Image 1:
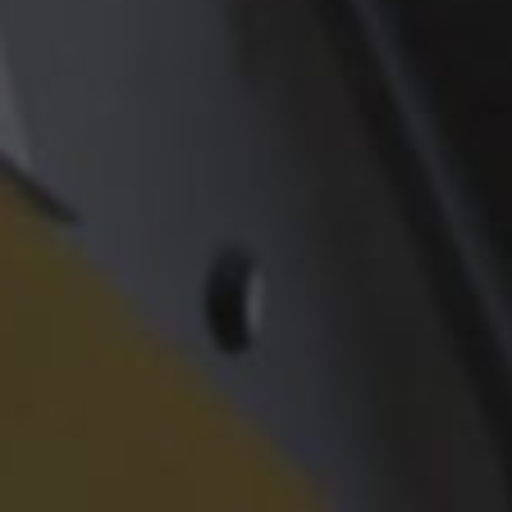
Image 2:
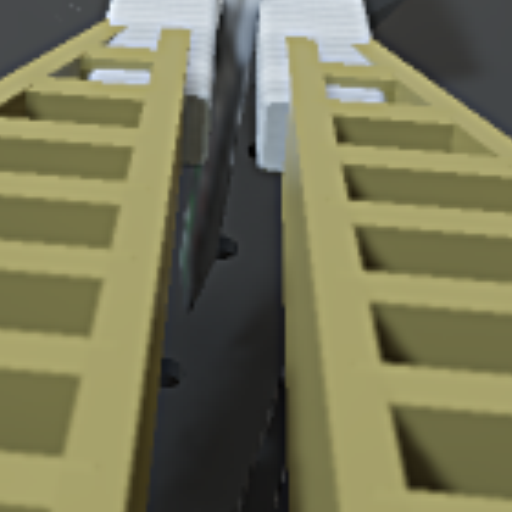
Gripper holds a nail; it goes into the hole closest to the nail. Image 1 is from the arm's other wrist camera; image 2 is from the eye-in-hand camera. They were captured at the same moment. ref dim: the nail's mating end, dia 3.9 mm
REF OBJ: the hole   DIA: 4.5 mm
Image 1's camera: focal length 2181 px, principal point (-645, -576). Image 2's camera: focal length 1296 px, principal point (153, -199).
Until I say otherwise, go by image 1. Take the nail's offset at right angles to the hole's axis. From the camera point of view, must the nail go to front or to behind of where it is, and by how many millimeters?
To behind, 1 mm
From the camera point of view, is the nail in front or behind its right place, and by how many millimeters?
In front, 1 mm
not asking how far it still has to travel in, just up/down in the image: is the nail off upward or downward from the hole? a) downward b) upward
b
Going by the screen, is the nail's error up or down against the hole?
The error is up on the screen.
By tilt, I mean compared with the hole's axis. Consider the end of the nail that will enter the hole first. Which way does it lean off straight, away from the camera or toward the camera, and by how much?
Toward the camera, 8°
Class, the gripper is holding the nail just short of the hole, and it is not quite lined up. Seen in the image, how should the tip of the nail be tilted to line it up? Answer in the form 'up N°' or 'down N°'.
up 14°
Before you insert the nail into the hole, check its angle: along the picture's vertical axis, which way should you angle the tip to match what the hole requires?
Up
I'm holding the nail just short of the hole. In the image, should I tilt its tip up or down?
Up
